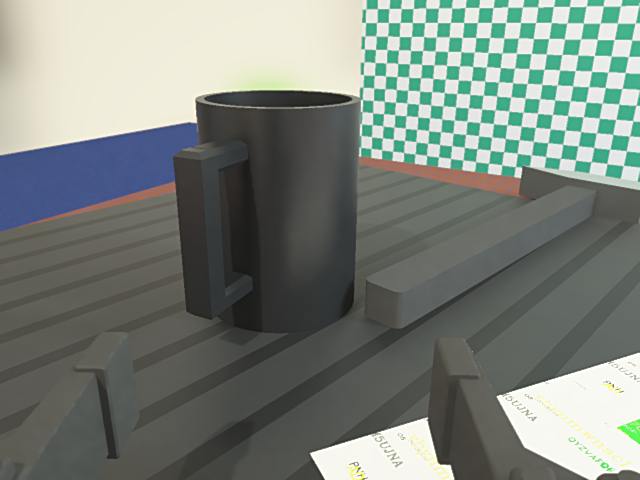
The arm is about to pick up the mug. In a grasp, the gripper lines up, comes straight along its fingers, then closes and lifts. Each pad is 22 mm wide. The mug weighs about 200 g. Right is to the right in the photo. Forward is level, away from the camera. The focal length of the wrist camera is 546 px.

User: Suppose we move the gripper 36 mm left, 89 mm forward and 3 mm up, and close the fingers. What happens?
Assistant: It's held firmly, and lifts cleanly.

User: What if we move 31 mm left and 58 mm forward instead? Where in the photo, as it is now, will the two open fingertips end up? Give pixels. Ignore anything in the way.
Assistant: (99, 275) and (309, 279)

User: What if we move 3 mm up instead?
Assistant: (133, 364) and (431, 369)

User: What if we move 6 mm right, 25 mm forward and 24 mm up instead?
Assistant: (174, 248) and (440, 252)
